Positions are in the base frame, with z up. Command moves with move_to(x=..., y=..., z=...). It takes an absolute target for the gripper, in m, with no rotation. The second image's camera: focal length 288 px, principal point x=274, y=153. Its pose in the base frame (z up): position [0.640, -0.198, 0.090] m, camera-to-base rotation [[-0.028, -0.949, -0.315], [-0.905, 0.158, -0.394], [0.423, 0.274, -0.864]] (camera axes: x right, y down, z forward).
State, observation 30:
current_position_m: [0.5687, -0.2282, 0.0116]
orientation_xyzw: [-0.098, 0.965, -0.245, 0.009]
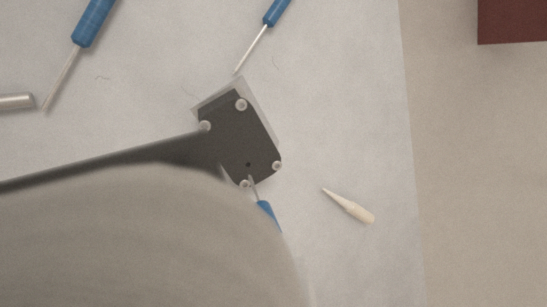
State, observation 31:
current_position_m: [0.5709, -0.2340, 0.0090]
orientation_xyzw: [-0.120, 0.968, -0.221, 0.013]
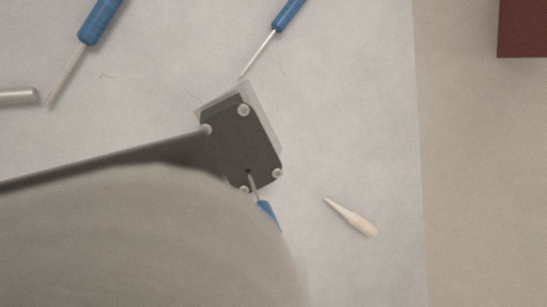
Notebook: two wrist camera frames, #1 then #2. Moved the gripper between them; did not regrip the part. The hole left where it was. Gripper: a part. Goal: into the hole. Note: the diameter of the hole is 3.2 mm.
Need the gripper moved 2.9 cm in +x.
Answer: move_to(x=0.5999, y=-0.2340, z=0.0090)

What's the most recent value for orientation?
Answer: [-0.120, 0.968, -0.221, 0.013]
